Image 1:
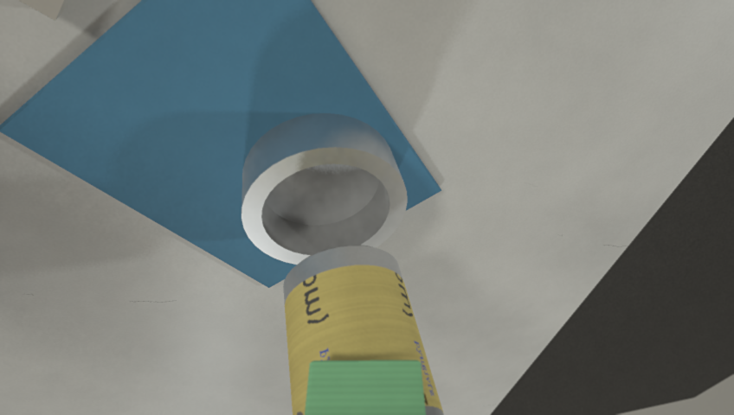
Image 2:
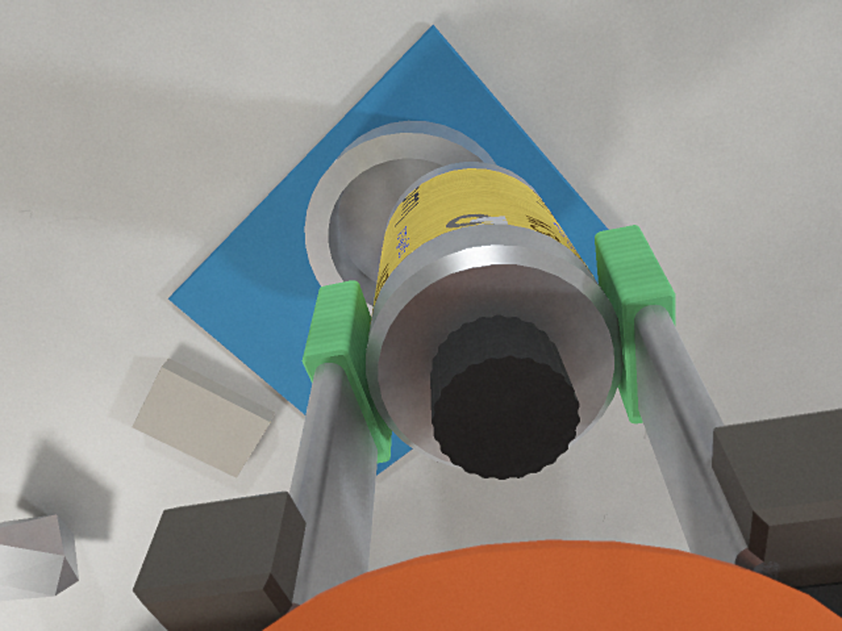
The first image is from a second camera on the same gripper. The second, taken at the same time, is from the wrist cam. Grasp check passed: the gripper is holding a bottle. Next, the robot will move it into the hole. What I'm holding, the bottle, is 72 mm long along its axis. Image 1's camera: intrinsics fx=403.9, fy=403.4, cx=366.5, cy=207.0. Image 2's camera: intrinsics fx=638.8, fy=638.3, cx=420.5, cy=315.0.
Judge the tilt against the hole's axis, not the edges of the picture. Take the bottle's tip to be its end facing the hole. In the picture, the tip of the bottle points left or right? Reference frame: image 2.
left
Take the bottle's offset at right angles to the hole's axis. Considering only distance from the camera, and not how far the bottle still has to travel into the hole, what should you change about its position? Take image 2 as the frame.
Move it farther from the camera
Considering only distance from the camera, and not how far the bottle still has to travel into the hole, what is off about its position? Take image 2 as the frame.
It is too close to the camera
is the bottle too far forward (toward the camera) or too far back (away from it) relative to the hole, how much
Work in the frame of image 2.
too far forward, 6 mm
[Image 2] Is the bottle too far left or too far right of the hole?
right
